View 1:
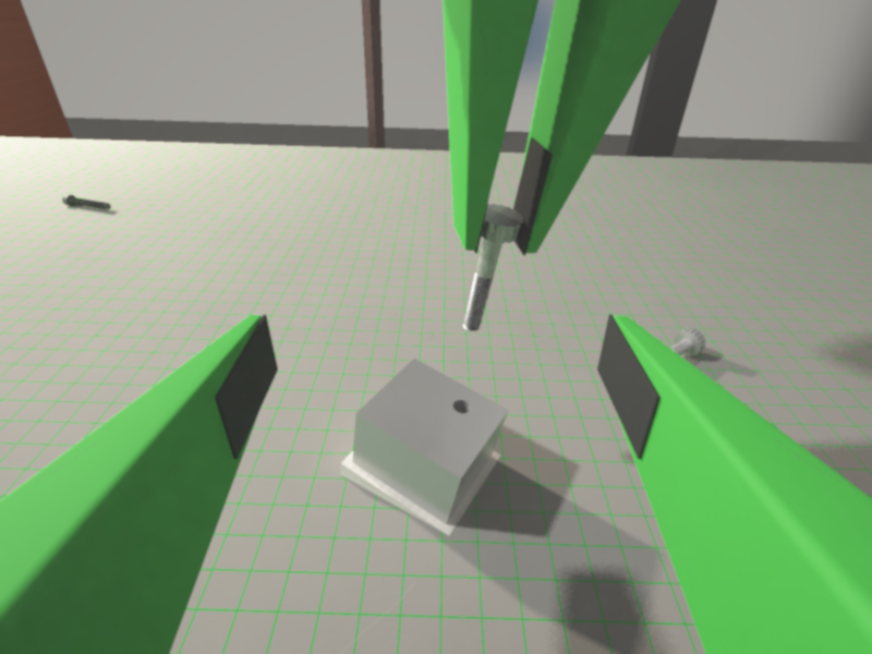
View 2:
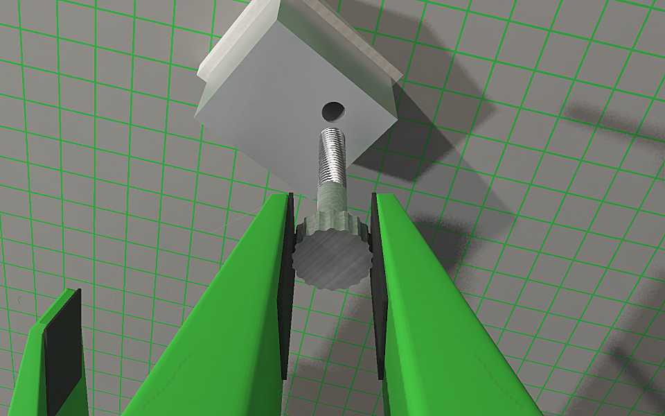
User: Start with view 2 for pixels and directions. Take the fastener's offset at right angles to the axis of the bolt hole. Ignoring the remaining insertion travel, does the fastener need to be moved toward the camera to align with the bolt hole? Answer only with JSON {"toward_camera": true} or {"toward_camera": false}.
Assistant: {"toward_camera": false}
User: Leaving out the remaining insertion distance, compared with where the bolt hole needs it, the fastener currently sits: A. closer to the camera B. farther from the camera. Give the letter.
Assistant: A
